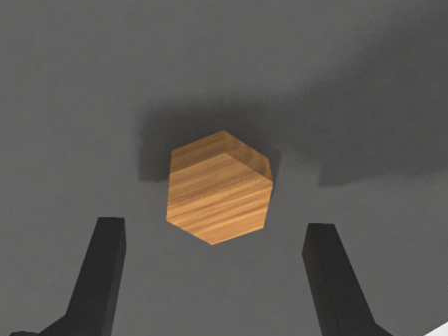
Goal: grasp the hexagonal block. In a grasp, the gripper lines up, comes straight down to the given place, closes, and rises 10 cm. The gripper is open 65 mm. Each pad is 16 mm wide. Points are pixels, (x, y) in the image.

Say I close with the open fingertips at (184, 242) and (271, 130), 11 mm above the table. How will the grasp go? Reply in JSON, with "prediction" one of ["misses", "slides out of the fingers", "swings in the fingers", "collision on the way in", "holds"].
{"prediction": "holds"}
